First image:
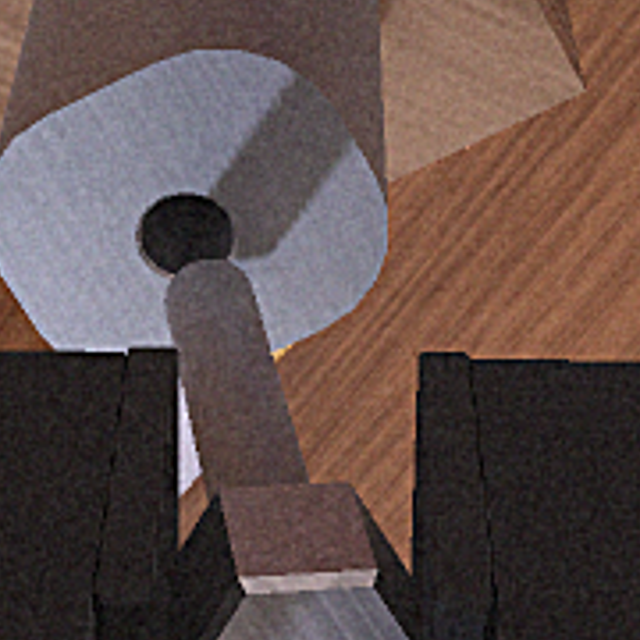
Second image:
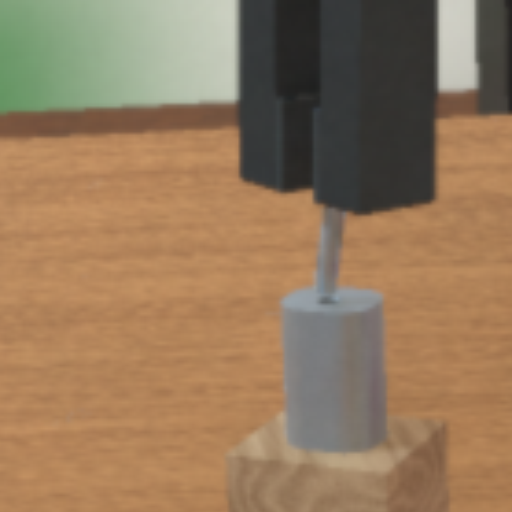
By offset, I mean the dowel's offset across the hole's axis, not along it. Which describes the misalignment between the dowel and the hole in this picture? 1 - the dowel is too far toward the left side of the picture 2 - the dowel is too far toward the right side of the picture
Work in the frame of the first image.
2
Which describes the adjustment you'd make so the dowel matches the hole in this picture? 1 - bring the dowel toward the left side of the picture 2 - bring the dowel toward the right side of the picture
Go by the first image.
1
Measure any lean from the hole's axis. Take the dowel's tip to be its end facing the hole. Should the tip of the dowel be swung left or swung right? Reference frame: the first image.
It should be swung right.
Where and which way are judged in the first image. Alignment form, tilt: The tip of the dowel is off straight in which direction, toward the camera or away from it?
The tip is off straight by 4.7° away from the camera.
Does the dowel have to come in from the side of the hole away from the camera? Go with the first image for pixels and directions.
Yes
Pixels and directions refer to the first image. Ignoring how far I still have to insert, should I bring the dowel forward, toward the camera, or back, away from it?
I should bring it forward.
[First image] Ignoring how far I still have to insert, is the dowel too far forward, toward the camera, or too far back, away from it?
It's too far back.
